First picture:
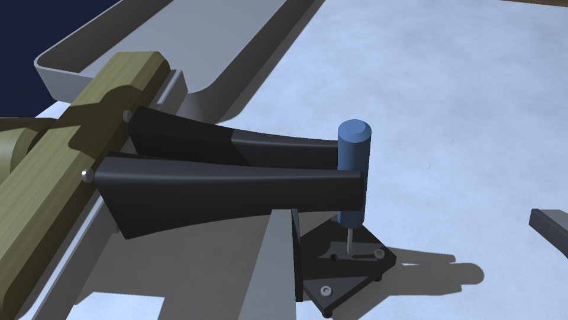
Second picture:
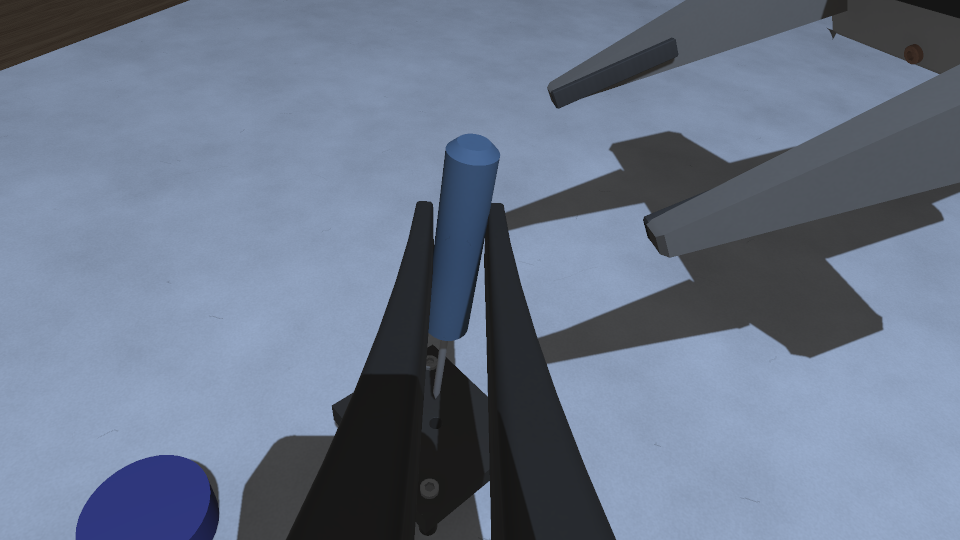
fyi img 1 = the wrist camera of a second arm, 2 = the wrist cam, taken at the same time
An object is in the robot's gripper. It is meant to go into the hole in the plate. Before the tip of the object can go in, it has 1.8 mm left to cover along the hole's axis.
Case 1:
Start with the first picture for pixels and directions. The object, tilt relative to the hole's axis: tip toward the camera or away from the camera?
away
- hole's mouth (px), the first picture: (334, 257)
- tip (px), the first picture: (349, 255)
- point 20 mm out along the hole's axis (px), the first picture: (333, 230)
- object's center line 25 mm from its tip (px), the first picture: (350, 224)
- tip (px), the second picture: (435, 398)
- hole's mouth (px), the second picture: (435, 423)
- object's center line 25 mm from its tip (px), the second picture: (444, 337)
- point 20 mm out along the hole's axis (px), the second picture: (438, 376)
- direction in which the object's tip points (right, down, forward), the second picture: [-0.13, 0.77, 0.63]
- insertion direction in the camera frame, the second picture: [-0.07, 0.77, 0.64]
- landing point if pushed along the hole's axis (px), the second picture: (435, 402)
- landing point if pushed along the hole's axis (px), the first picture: (349, 257)
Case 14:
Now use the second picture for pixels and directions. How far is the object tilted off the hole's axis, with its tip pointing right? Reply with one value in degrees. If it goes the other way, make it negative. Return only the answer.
-4
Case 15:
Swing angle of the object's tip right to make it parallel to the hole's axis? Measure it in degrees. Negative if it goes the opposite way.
4
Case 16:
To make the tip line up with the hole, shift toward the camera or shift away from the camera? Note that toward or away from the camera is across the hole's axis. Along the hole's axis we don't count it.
toward
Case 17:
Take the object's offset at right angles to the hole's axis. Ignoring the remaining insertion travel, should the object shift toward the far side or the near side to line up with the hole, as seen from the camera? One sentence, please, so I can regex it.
It should shift toward the near side.
